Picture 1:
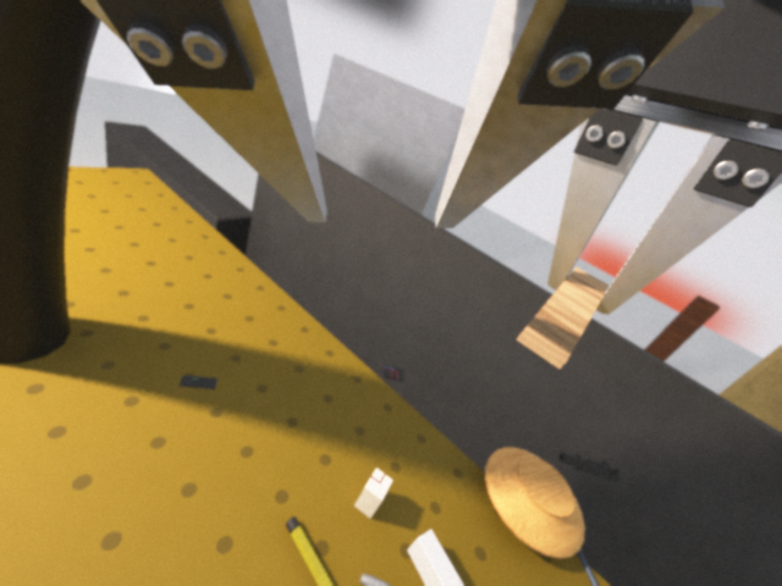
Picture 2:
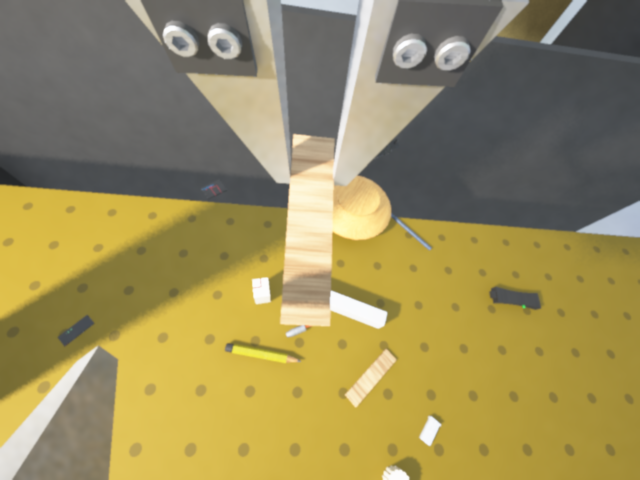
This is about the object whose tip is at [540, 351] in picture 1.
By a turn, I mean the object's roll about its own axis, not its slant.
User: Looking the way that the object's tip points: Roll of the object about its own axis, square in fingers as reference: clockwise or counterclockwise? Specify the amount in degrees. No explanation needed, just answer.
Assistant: 5° counterclockwise
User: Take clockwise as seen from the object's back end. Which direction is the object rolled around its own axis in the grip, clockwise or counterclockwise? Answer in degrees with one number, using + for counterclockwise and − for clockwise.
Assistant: 5
